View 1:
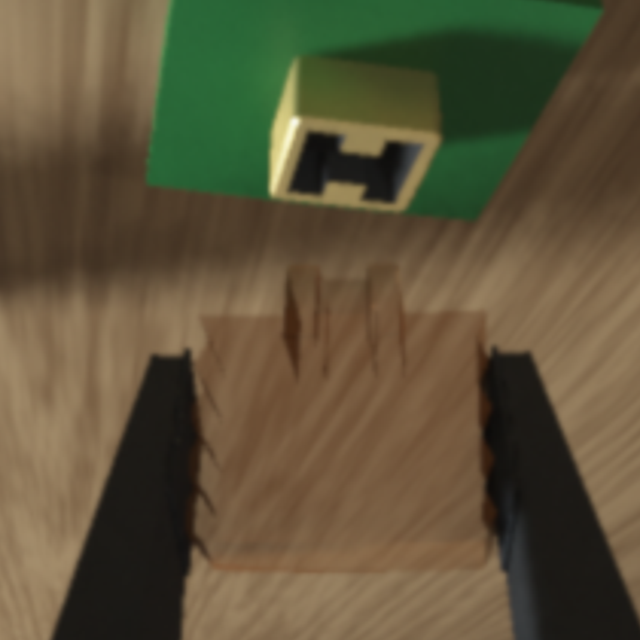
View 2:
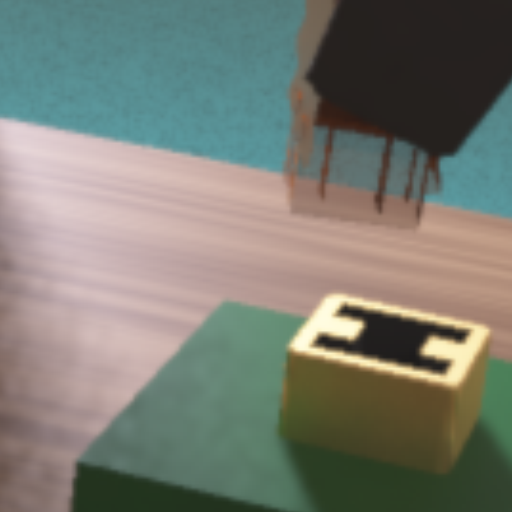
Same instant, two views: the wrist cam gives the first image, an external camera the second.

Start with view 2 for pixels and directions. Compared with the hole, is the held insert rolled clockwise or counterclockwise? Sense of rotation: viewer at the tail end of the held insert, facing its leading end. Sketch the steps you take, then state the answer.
Across its leading end, its midline runs from (288, 195) to (408, 212)
Matched to the hole, that would run from (291, 190) to (407, 217)
So it's rolled about 18° counterclockwise
Final answer: Counterclockwise
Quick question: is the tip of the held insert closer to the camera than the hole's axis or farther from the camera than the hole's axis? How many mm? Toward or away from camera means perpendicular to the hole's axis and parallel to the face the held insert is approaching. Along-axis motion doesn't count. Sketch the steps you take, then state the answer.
View 2: leading end at (349, 203), hole at (392, 337)
View 1: leading end at (347, 290), hole at (353, 169)
Let g be the gap along the axis, d the offset away from view 2's camera, and s the offset to the right in view 2
s ≈ -6.9 mm
In view 2 it looks 14.3 mm out along the axis: 0.93 g + 0.36 d = 14.3
In view 1 it looks -1.0 mm across the axis (right is positive): -1.0 d + 0.04 s = -1.0
Solving: g = 15.1 mm, d = 0.7 mm
Final answer: 0.7 mm farther
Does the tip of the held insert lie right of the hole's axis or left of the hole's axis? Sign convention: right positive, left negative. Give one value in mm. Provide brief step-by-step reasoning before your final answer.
Leading end at (349, 203), hole at (392, 337)
Gap along the axis ≈ 15.1 mm
Pushed straight in, it lands at (332, 327)
Its miss has a component of 60.5 px left
Scale that way ≈ 8.71 px/mm
Offset = 60.5 / 8.71 = 6.9 mm
Final answer: -6.9
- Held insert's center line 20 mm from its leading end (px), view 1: (344, 426)
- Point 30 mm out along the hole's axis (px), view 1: (357, 371)
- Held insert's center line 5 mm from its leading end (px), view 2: (356, 161)
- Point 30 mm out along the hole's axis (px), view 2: (427, 88)
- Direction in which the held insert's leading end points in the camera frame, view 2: [-0.15, 0.96, 0.22]
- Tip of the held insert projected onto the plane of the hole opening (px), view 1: (346, 195)
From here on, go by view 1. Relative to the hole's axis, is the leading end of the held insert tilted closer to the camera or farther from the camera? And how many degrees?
2° farther
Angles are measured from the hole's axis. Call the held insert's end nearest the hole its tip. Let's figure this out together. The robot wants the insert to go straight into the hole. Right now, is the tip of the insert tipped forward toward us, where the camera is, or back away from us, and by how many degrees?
Back away from us, 2 degrees.
